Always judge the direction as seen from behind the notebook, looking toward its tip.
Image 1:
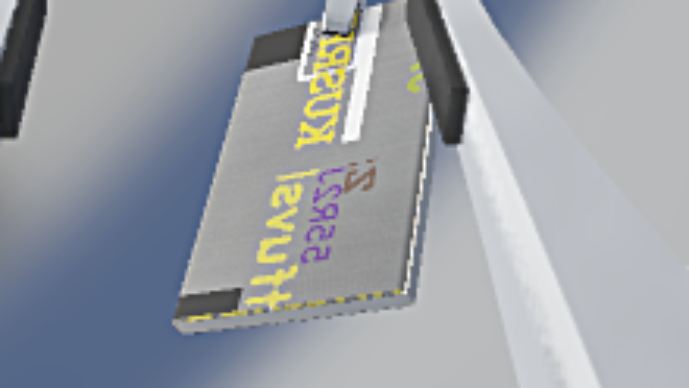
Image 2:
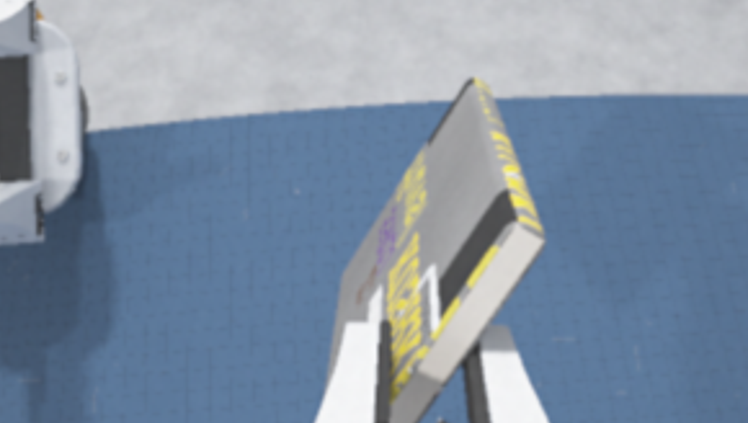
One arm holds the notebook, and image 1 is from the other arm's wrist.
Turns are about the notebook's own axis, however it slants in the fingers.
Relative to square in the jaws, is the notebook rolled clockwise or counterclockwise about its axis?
Clockwise
